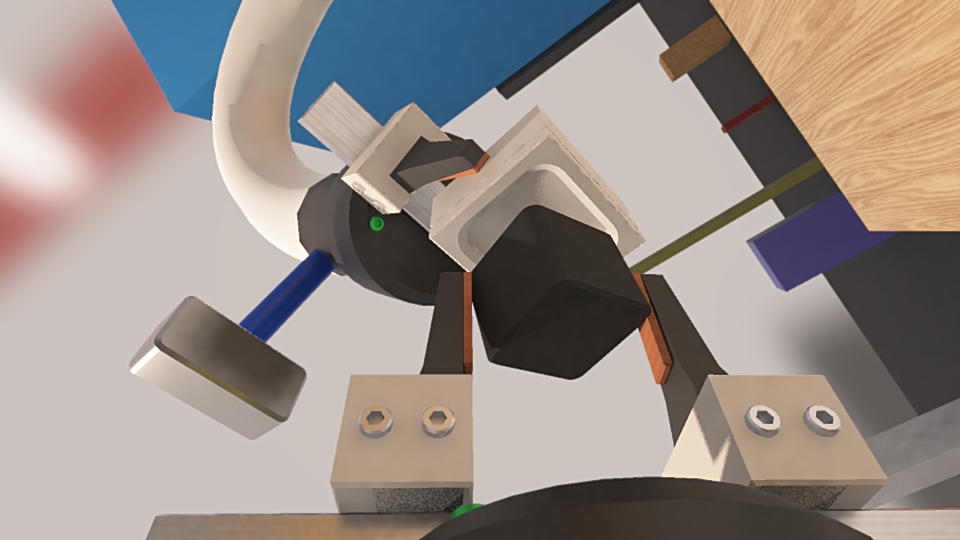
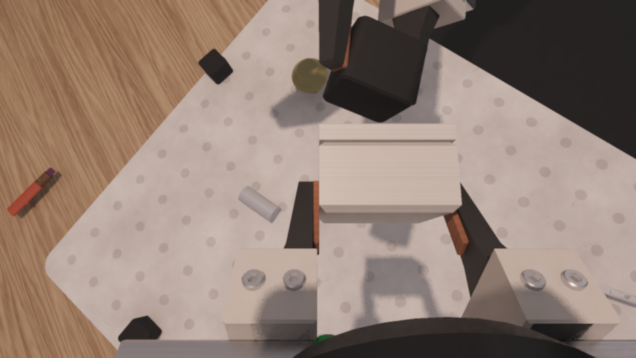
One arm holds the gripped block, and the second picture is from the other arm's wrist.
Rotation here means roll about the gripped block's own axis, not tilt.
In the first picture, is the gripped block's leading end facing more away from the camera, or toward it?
away

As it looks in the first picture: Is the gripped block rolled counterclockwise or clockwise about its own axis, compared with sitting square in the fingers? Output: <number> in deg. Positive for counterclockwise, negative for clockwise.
-32.0
